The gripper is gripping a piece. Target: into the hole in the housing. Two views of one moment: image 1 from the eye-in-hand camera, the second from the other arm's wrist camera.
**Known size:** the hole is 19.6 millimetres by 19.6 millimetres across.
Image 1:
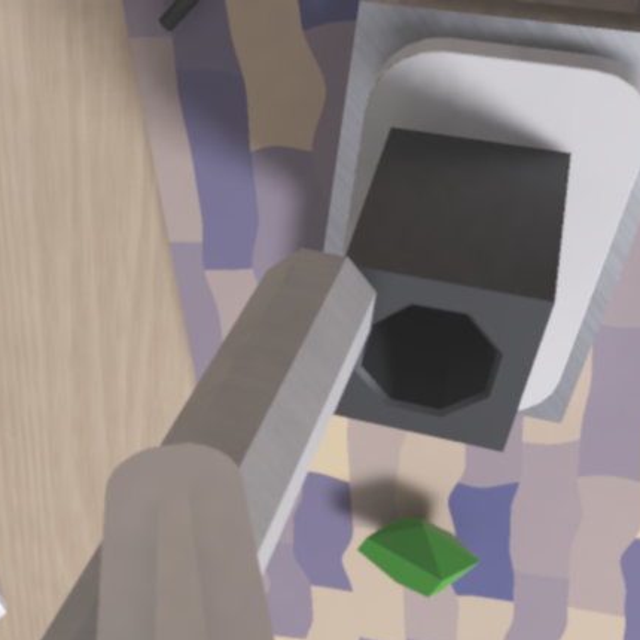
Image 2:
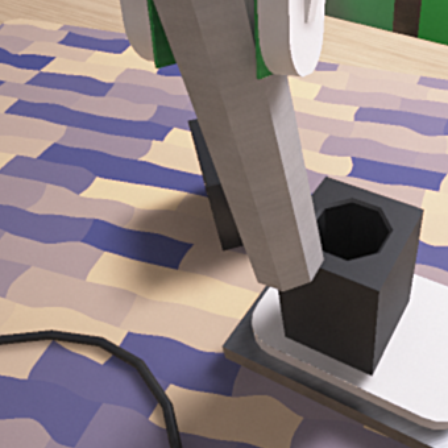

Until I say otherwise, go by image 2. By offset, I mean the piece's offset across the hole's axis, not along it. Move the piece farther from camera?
Yes
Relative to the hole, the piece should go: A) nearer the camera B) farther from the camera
B
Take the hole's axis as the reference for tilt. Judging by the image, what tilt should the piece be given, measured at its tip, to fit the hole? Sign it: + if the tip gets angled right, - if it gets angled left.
-5°
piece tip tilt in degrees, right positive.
5
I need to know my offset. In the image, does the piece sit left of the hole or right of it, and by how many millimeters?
Left of it, 17 mm
